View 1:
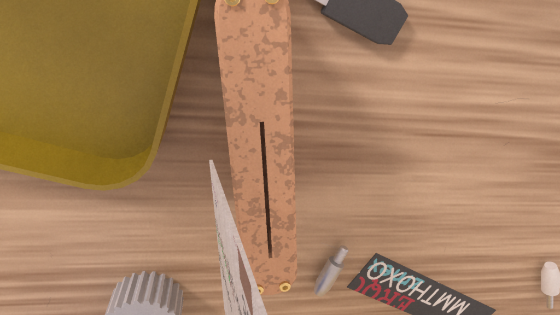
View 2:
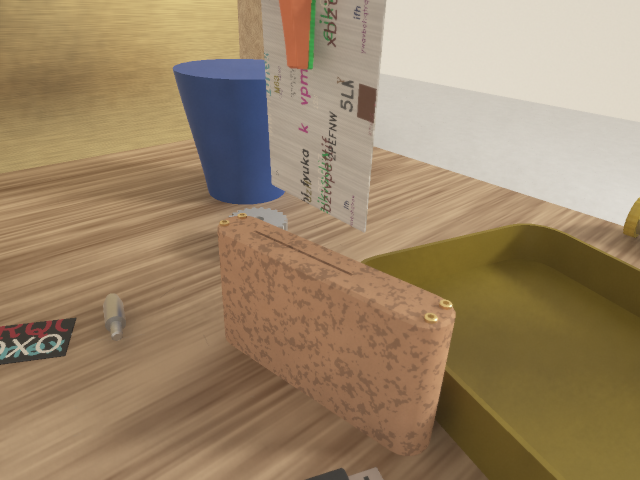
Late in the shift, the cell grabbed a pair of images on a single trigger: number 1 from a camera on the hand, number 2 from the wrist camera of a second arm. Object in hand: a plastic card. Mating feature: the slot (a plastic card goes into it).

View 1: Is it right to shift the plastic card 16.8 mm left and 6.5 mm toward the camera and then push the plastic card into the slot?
Not yet. That move goes the wrong way. Swing the plastic card's tail end 9° left and 6° away from the camera, pivoting on its leading end. Shift the plastic card 16.8 mm right and 6.5 mm toward the camera. Then slide it straight in.
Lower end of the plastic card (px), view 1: [218, 239]
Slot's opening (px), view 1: [266, 196]
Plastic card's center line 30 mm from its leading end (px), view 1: [234, 302]
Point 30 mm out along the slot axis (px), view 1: [277, 253]
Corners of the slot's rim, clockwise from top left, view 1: [259, 124], [264, 124], [272, 256], [268, 256]
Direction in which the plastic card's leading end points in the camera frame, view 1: [-0.28, -0.32, 0.91]
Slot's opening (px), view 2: [299, 251]
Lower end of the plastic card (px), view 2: [315, 206]
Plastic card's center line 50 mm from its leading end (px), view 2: [316, 93]
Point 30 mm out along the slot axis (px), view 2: [300, 182]
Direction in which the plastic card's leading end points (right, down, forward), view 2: [-0.02, 0.78, 0.63]
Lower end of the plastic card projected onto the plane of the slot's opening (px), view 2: [314, 233]
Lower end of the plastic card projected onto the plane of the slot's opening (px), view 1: [219, 216]

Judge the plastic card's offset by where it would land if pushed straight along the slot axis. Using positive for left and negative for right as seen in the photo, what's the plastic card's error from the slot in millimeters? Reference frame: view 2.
-6.3 mm

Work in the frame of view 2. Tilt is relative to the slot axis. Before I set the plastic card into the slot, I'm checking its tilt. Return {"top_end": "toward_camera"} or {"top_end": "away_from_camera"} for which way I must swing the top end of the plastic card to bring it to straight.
{"top_end": "away_from_camera"}

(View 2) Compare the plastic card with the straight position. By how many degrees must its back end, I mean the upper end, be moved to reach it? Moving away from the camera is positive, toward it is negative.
+10°
